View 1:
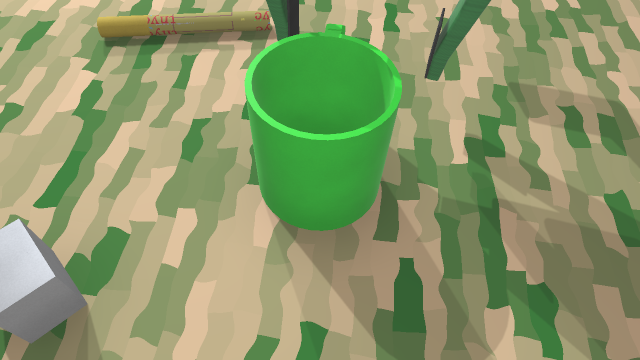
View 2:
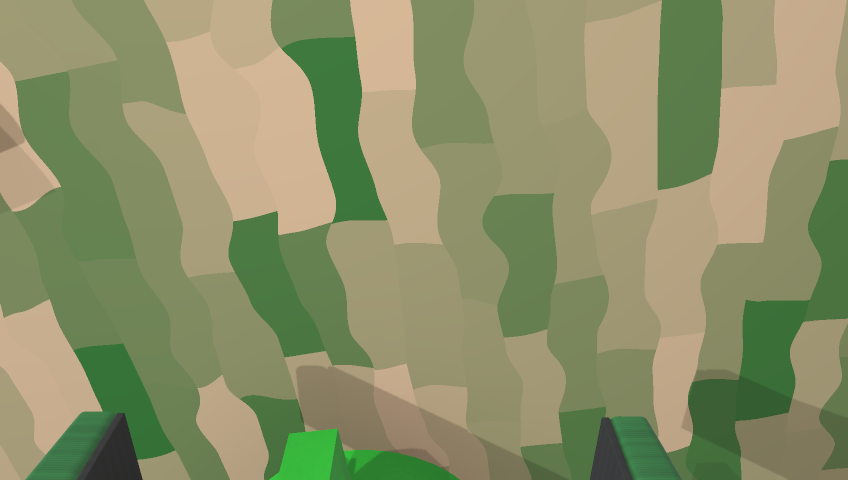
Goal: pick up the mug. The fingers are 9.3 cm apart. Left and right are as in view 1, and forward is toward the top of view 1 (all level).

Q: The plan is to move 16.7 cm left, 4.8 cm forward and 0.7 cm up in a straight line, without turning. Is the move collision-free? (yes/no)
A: yes
